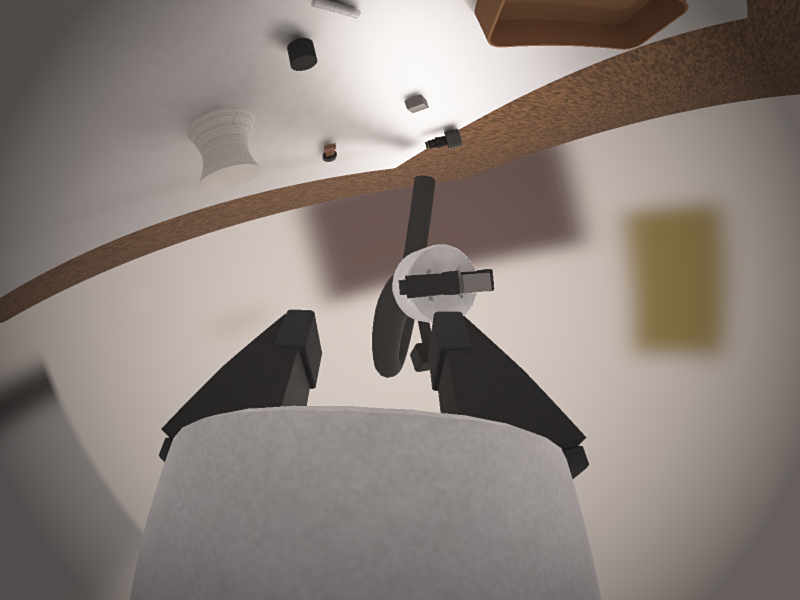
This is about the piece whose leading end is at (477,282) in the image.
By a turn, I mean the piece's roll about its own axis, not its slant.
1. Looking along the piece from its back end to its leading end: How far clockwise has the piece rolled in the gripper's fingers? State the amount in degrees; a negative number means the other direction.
0
